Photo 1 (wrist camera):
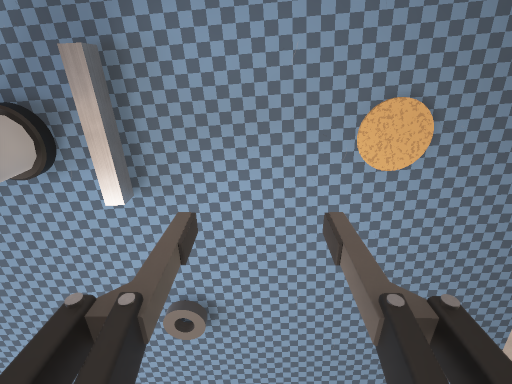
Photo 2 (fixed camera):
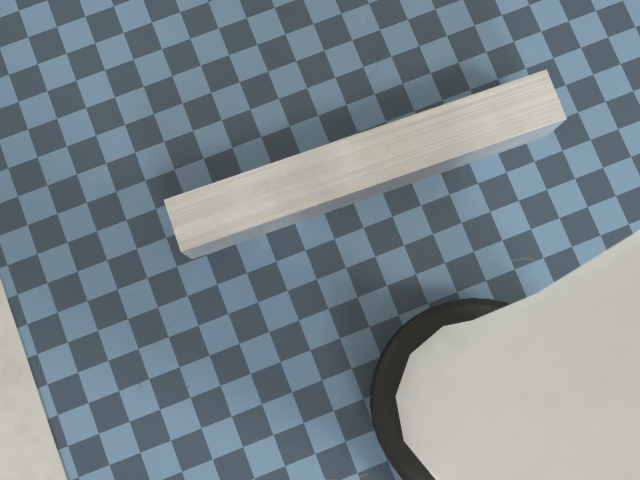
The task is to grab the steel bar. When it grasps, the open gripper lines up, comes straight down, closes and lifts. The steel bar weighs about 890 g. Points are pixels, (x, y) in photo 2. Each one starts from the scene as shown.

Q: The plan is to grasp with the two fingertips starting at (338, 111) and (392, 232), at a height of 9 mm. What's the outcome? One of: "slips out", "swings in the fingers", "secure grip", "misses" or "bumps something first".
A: secure grip

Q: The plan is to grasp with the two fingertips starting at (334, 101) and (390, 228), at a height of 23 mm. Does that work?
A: Yes

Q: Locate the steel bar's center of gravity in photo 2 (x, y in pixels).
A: (364, 166)

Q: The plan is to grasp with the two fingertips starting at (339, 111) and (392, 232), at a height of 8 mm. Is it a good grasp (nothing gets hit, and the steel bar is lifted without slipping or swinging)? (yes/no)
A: yes

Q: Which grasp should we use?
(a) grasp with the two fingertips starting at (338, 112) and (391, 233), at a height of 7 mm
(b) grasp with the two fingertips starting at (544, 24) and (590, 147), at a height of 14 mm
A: (a)

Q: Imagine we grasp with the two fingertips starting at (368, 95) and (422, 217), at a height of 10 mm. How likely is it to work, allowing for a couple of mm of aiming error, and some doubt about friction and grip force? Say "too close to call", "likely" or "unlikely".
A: likely
